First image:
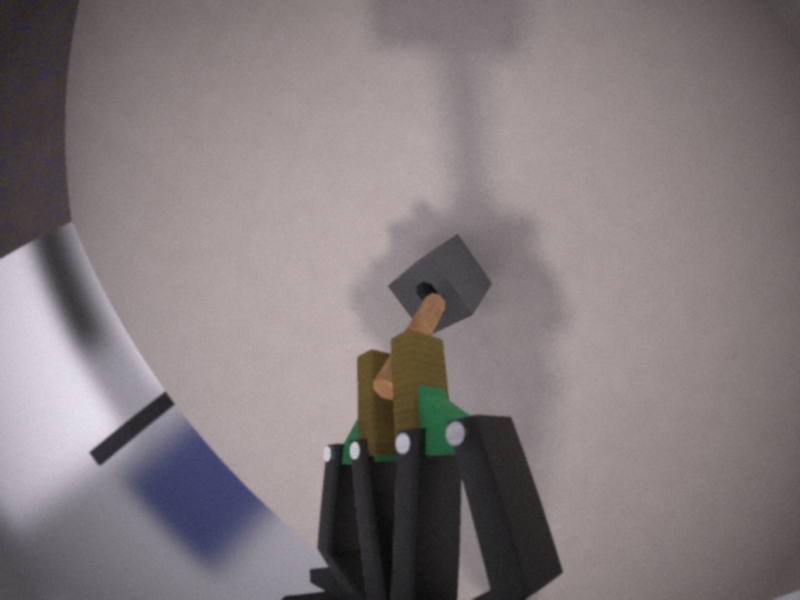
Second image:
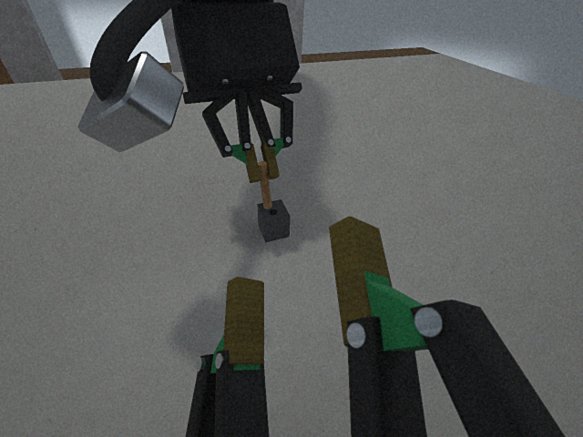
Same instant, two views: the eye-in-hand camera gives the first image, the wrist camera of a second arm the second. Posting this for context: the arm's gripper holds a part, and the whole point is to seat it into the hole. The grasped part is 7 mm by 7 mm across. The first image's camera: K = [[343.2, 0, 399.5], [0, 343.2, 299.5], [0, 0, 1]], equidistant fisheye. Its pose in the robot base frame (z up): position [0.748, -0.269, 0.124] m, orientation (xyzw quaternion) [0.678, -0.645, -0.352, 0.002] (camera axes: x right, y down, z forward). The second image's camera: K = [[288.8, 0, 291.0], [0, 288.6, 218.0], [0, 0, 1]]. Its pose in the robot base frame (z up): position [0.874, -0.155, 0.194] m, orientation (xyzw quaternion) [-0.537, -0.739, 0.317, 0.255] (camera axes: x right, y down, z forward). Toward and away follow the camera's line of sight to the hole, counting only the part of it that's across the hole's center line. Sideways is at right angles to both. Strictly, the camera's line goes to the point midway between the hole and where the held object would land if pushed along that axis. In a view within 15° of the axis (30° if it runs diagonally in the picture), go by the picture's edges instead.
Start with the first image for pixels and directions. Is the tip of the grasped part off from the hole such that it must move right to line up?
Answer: no
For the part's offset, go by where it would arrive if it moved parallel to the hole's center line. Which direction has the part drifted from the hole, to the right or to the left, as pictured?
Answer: It has drifted to the right.
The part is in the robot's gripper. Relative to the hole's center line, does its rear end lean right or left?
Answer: right
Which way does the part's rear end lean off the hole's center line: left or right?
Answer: right
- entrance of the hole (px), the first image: (426, 292)
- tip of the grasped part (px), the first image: (435, 302)
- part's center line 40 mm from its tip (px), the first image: (389, 383)
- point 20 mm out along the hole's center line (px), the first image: (399, 320)
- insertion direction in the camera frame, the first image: [0.48, -0.46, 0.75]
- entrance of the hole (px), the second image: (272, 212)
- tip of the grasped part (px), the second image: (267, 206)
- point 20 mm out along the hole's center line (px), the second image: (272, 194)
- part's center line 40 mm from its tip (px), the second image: (262, 166)
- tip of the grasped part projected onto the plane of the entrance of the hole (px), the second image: (267, 210)
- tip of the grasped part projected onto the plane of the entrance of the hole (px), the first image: (439, 297)
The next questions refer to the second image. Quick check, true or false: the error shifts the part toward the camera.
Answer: False
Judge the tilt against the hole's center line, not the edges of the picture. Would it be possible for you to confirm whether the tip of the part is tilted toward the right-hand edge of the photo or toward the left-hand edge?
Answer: It is tilted toward the right-hand edge.
